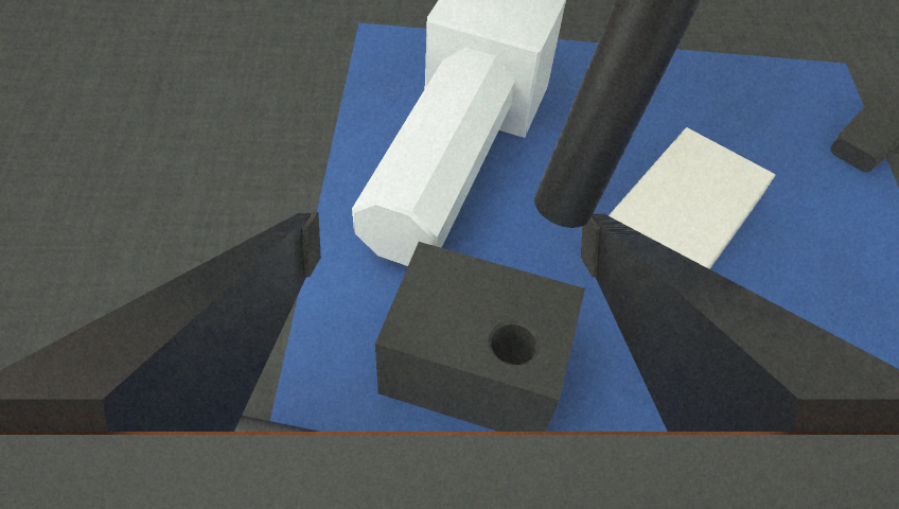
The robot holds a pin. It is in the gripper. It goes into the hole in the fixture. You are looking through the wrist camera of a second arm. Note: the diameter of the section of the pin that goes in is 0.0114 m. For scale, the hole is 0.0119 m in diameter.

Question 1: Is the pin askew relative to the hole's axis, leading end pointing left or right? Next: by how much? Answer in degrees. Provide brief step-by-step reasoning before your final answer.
Leading end at (562, 206)
30 mm back along its center line: (623, 73)
If it were straight, that would be at (597, 84)
The difference has a component of 23.0 px right
At about 6.37 px/mm, that's 23.0 / 6.37 = 3.6 mm
Its tail end leans asin(3.6 / 30) = 7° that way, so its leading end points left
Answer: Left, 7°

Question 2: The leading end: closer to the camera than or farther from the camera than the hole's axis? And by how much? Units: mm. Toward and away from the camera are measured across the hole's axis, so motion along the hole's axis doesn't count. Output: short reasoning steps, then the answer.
Leading end at (562, 206), hole at (514, 342)
Gap along the axis ≈ 58.7 mm
Pushed straight in, it lands at (521, 352)
Its miss has a component of 6.9 px closer to the camera
Scale that way ≈ 3.39 px/mm
Offset = 6.9 / 3.39 = 2.0 mm
Answer: Closer, 2.0 mm

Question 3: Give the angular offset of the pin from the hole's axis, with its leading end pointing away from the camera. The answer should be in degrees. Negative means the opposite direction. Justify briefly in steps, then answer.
If it were straight, the pin would be seen about 41° from end-on
It's seen about 51° from end-on
Its tail end leans 51 - 41 = 10° farther from the camera, so its leading end points closer to the camera
Answer: -10

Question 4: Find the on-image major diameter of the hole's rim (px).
46 px

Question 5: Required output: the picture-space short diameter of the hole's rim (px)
39 px

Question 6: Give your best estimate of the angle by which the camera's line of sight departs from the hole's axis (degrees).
30°

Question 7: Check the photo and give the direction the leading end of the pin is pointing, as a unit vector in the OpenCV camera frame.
[-0.22, 0.67, 0.71]

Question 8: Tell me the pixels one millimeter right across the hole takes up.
3.9

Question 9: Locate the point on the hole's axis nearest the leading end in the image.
(552, 195)

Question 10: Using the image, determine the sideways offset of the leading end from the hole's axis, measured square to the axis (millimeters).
3.1 mm
